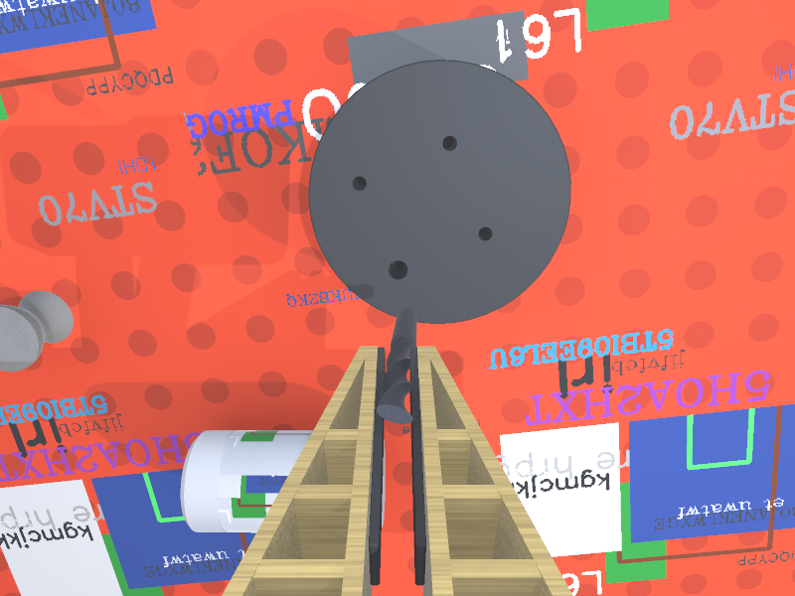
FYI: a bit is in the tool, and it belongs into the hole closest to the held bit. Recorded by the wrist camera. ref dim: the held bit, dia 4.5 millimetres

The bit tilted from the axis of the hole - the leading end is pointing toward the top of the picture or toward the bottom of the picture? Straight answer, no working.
down
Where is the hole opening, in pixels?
(398, 270)
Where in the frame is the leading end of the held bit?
(406, 317)
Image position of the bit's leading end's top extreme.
(407, 309)
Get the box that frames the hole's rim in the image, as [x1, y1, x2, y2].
[388, 260, 407, 279]
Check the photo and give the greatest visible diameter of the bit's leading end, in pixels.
16
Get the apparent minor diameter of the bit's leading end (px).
16
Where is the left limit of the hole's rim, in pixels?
(388, 270)
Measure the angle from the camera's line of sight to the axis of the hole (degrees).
15
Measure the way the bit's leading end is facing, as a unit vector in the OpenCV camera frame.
[0.04, -0.16, 0.99]
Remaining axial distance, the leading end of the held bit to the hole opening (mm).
Unclear from nearly end-on: probably 37 to 54 mm. A side view would settle it.
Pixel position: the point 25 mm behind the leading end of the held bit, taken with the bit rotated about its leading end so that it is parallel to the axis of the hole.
(405, 363)
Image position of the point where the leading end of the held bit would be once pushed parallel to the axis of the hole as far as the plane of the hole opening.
(408, 269)
